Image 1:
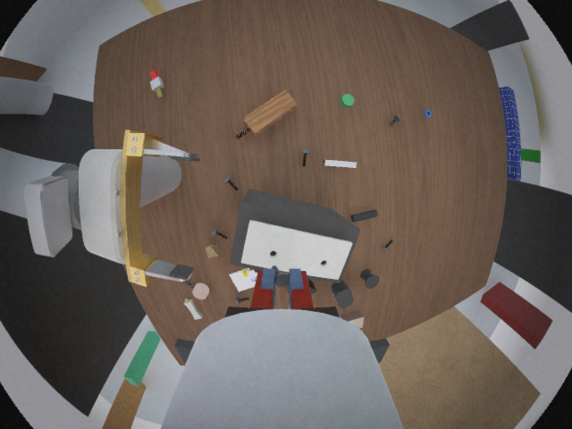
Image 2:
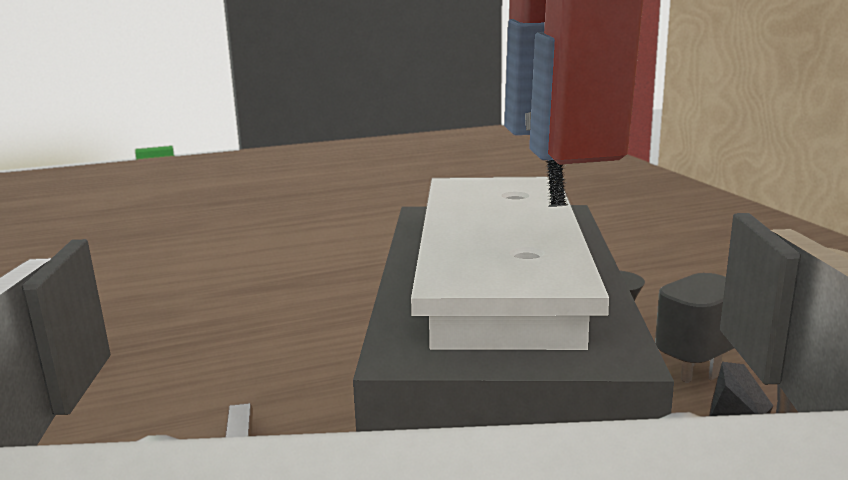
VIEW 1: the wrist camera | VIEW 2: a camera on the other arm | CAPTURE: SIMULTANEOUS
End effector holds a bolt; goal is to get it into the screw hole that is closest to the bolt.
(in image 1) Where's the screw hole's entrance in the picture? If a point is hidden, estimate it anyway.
(273, 254)
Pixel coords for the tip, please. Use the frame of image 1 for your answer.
(273, 267)
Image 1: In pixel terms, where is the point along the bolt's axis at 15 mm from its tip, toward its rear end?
(279, 276)
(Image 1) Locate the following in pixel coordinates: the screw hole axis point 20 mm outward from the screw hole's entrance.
(274, 265)
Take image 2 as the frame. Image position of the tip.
(558, 206)
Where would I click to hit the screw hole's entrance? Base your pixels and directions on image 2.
(526, 252)
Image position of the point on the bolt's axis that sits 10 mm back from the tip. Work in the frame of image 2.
(554, 163)
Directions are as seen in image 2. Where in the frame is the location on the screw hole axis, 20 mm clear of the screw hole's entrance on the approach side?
(528, 171)
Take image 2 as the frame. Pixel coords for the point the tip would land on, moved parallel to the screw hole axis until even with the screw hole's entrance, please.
(556, 250)
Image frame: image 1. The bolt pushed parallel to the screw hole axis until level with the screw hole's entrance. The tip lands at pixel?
(273, 261)
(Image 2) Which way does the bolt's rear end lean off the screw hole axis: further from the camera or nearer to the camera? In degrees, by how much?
further, 15°
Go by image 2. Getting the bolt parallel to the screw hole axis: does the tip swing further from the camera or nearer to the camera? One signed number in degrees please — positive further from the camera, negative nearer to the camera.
15
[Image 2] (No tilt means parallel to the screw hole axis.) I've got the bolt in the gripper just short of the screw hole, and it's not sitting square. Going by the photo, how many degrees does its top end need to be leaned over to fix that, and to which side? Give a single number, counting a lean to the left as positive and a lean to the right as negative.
-6°
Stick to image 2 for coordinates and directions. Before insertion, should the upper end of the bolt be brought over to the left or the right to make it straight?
right
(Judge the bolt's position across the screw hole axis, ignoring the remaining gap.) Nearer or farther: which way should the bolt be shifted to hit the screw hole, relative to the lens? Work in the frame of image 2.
Nearer
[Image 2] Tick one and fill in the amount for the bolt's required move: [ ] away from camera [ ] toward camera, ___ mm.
Toward camera, 2 mm
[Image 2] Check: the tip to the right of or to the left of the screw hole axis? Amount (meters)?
right, 0.007 m
